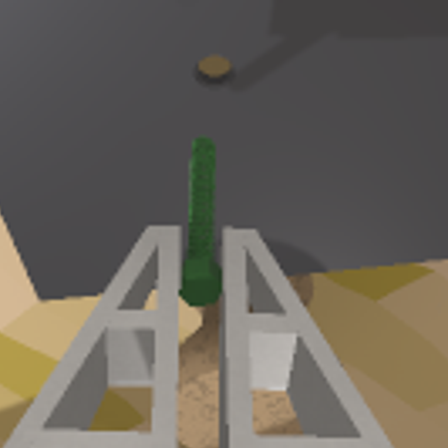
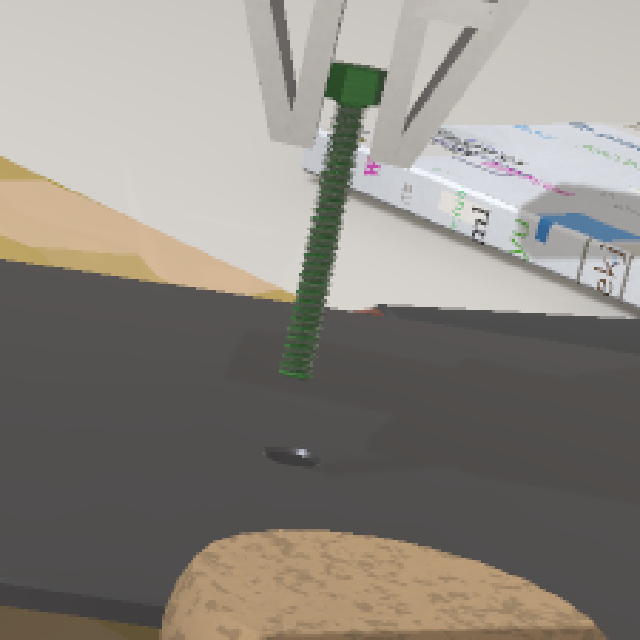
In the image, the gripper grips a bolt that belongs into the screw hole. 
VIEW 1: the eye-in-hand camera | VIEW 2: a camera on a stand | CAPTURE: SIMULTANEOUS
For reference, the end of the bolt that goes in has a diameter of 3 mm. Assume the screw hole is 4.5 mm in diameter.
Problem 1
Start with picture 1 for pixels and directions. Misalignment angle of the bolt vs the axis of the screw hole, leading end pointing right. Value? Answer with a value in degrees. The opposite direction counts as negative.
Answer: 0
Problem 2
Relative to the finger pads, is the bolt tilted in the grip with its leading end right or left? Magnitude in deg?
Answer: right, 1°
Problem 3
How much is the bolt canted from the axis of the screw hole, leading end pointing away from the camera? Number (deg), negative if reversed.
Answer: 7
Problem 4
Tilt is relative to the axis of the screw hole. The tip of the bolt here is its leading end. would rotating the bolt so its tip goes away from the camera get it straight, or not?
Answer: no
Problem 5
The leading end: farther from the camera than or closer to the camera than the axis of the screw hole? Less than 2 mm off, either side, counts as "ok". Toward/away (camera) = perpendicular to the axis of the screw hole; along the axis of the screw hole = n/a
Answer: farther
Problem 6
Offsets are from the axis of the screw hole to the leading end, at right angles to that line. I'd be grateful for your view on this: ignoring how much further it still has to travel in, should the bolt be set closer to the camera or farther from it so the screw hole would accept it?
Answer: closer
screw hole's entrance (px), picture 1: (214, 72)
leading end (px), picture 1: (203, 145)
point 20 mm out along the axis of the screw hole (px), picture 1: (214, 185)
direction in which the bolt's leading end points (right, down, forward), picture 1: [0.02, -0.69, 0.73]
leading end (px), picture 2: (295, 376)
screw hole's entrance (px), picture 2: (291, 456)
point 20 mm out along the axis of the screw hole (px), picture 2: (340, 235)
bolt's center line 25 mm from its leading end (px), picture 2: (355, 83)
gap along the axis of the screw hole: 8 mm
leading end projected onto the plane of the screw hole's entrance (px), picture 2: (274, 468)
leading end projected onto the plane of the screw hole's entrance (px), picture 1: (203, 100)
